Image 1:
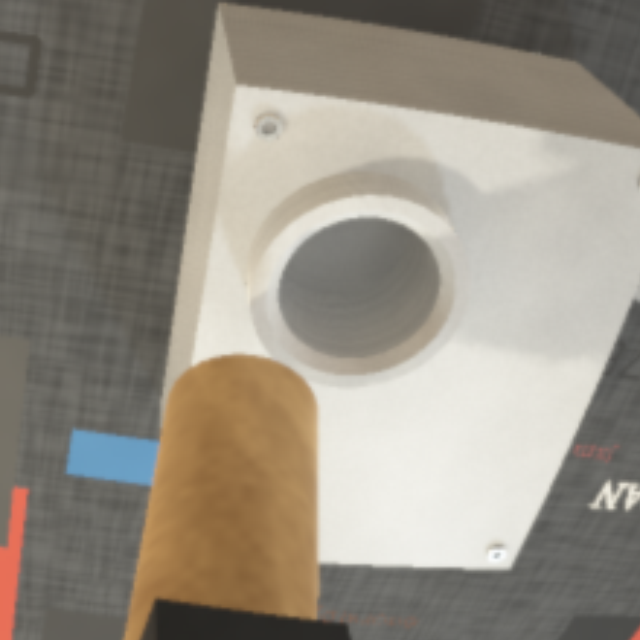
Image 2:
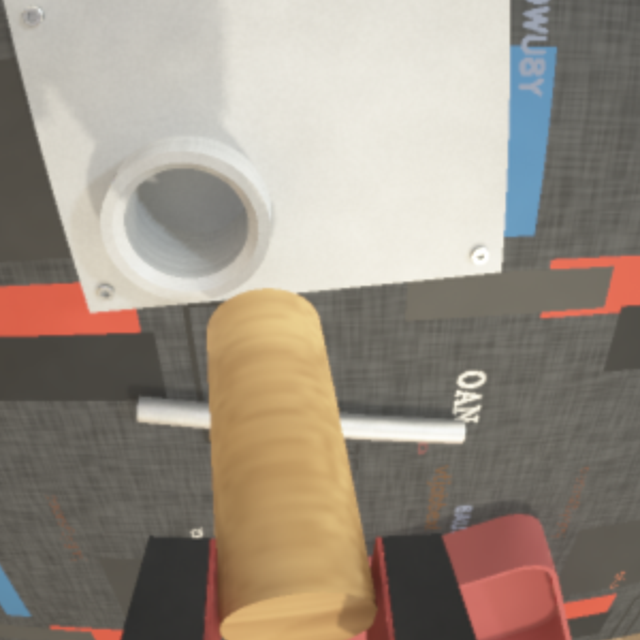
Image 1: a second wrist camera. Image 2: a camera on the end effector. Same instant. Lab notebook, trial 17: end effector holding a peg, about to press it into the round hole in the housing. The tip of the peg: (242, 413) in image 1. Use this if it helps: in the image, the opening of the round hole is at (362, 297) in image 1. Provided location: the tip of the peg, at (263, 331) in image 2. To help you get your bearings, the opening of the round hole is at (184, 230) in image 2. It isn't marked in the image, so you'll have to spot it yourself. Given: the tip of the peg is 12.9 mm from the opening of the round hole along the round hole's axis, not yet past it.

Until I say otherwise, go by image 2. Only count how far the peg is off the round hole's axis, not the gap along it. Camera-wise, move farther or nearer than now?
Nearer
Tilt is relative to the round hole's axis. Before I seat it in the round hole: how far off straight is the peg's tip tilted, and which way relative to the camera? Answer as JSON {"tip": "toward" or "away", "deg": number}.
{"tip": "toward", "deg": 5}
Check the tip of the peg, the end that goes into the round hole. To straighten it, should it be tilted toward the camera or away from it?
Away from it
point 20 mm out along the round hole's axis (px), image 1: (387, 376)
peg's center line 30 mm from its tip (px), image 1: (227, 576)
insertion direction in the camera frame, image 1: [0.00, -0.54, 0.84]
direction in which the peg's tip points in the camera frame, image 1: [0.12, -0.59, 0.80]
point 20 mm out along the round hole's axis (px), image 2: (172, 286)
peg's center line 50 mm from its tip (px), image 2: (292, 563)
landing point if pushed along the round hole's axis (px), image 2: (264, 294)
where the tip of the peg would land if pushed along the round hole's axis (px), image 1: (236, 361)
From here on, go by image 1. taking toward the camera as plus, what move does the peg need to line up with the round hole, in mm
+6.8 mm
